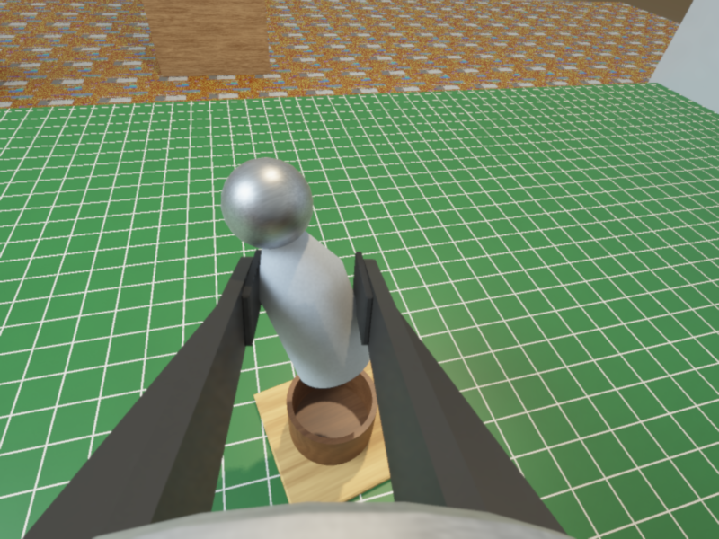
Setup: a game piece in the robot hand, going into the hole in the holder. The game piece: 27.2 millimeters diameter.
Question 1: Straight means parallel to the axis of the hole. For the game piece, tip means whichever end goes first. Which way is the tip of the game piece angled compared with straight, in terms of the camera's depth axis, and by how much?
Toward the camera, 14°

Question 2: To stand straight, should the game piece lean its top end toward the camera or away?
toward

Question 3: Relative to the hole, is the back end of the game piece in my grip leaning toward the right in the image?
No
